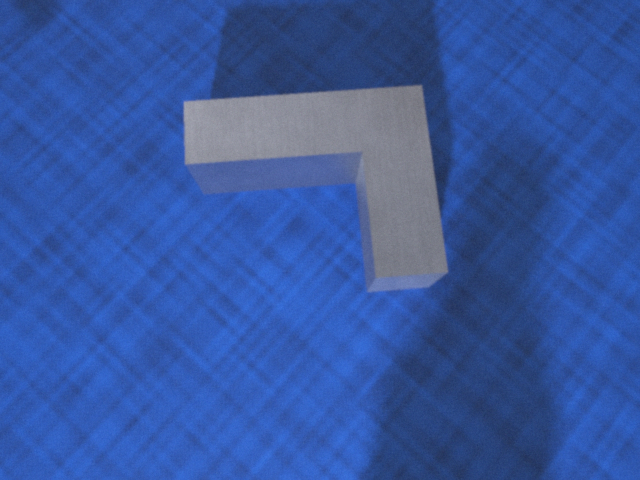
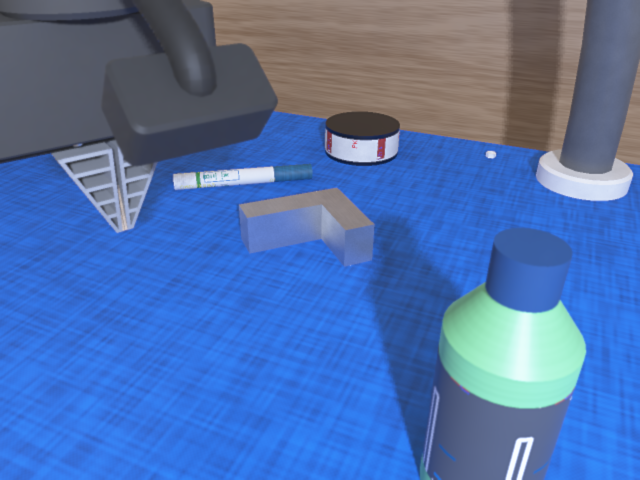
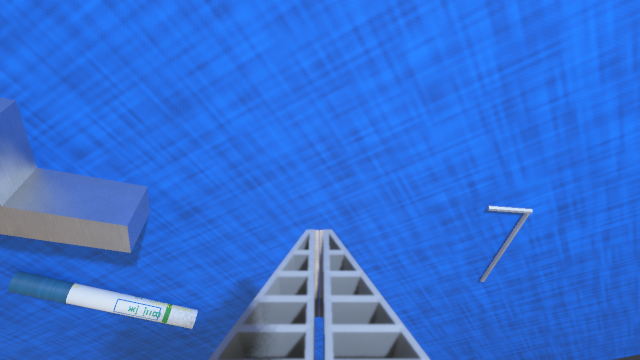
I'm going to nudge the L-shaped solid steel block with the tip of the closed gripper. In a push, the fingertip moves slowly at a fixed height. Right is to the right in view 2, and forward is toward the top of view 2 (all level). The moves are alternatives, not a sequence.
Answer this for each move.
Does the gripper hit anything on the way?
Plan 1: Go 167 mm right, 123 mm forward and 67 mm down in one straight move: Yes
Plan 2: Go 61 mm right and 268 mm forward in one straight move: No
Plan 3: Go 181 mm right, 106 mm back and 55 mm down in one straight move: Yes
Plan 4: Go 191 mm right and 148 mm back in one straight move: Yes
